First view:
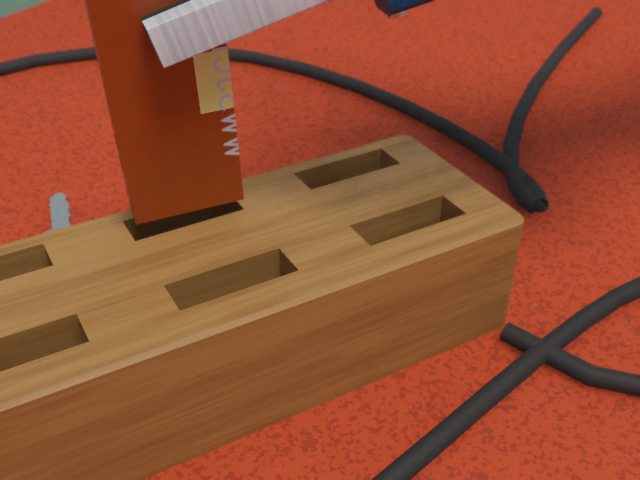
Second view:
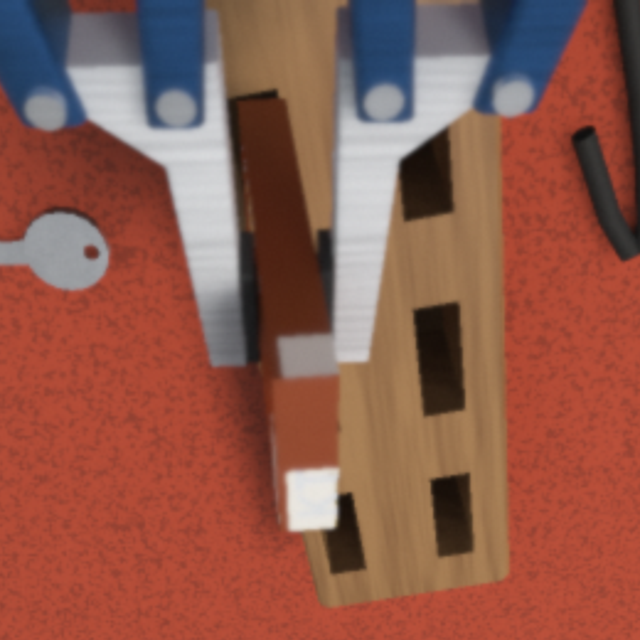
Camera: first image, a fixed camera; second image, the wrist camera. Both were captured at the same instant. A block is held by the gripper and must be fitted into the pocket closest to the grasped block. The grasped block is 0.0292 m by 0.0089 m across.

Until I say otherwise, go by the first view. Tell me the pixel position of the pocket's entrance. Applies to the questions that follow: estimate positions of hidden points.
x=184, y=215
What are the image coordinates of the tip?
x=187, y=203
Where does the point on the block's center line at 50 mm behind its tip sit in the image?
x=157, y=25
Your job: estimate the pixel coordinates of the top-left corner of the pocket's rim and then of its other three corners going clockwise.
x=122, y=221, x=228, y=191, x=244, y=209, x=135, y=241
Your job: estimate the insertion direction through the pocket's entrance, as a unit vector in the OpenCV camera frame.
[0.00, 0.82, 0.58]
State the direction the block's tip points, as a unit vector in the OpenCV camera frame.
[0.03, 0.78, 0.62]
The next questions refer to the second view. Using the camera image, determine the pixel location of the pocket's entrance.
x=266, y=174
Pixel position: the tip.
x=265, y=175
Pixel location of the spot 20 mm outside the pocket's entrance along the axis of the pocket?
x=269, y=222
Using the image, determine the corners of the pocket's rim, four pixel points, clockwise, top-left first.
x=222, y=99, x=277, y=88, x=305, y=240, x=256, y=250
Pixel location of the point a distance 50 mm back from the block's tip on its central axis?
x=287, y=326
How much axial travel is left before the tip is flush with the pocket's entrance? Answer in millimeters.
4 mm
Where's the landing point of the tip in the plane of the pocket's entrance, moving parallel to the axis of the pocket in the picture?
x=265, y=168
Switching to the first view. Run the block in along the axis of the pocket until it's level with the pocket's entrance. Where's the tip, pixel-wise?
x=188, y=213
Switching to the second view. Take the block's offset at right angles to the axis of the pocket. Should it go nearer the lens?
No
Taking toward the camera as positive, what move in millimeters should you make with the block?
-1 mm
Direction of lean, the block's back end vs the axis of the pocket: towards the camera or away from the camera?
Away
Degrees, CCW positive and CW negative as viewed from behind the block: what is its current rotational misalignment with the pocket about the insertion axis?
-9°
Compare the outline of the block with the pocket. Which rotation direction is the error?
Clockwise
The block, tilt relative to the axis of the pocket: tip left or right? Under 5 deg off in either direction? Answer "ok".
ok
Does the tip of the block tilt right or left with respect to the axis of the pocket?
Left
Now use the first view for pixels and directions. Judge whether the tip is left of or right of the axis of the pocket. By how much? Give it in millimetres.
Right, 1 mm
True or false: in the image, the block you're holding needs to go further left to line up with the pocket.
True
